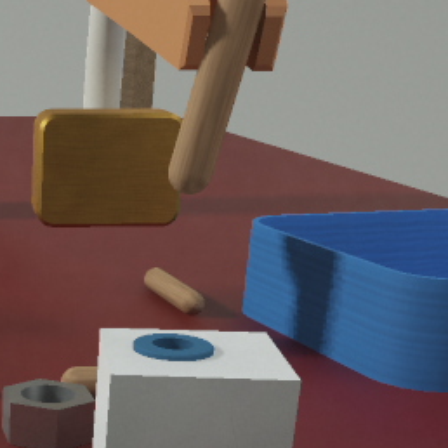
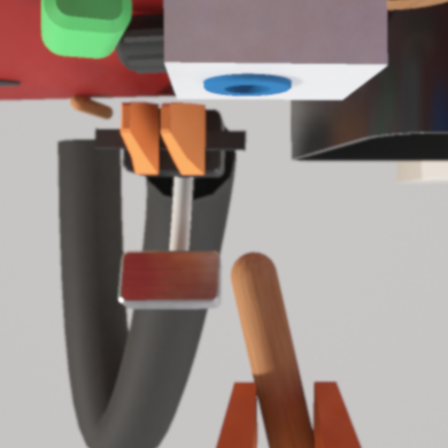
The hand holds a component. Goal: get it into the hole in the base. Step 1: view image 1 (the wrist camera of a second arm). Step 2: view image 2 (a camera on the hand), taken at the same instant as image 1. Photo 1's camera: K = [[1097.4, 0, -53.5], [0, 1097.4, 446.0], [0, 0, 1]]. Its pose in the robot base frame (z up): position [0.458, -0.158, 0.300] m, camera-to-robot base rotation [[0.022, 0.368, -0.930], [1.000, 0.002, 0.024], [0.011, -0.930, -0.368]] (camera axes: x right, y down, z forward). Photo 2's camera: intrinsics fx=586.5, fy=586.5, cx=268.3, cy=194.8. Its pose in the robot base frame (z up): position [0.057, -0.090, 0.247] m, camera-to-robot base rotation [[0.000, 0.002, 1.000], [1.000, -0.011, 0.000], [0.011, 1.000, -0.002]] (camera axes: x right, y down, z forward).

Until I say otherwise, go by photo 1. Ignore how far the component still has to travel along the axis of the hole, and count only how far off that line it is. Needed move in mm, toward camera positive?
2.8 mm
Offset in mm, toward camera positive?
-2.8 mm
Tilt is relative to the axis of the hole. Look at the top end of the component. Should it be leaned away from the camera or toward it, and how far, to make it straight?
Toward the camera, 3 degrees
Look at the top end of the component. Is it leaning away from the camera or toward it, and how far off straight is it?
Away from the camera, 3 degrees
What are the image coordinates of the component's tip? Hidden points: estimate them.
(183, 193)
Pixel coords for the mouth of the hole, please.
(173, 343)
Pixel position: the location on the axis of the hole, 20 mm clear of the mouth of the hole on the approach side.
(180, 265)
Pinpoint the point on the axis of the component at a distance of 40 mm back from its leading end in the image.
(235, 21)
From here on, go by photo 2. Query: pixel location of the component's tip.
(248, 252)
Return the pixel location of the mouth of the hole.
(247, 89)
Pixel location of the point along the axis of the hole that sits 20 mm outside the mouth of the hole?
(248, 176)
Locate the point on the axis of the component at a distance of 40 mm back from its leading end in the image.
(288, 428)
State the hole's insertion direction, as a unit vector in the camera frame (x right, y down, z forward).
[-0.01, -1.00, 0.00]
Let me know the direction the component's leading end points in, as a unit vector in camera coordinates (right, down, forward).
[-0.22, -0.98, 0.01]
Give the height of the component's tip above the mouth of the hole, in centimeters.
3.70 cm
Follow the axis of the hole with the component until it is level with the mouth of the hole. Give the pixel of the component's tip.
(247, 87)
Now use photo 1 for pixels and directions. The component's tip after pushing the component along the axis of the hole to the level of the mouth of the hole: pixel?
(170, 340)
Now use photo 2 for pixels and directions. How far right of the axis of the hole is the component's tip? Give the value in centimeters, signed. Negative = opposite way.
-0.01
